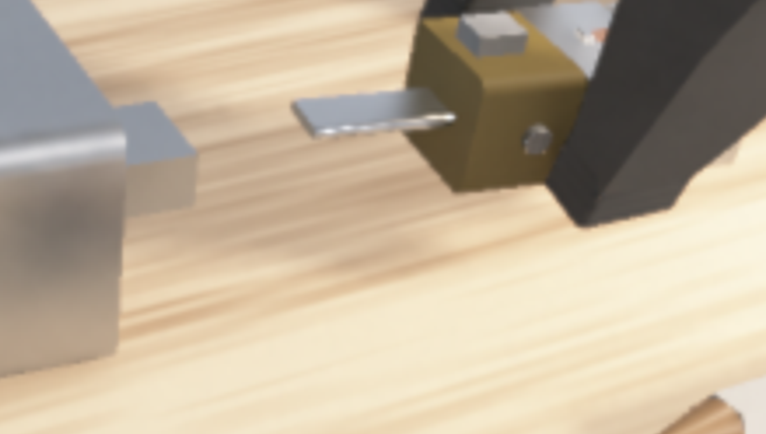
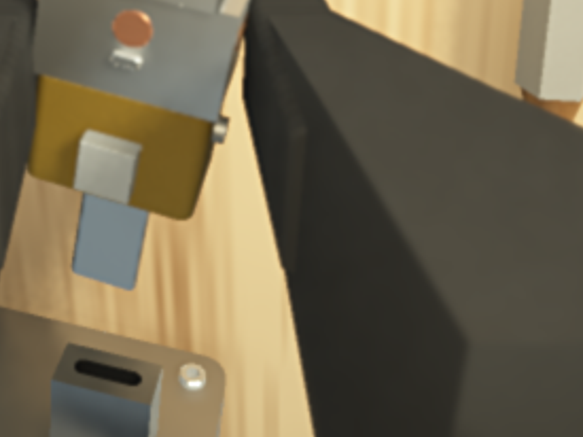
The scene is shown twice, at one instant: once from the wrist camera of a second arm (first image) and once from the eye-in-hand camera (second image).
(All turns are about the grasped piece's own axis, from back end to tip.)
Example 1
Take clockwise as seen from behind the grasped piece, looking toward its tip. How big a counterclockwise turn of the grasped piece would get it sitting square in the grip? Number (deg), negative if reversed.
15.0
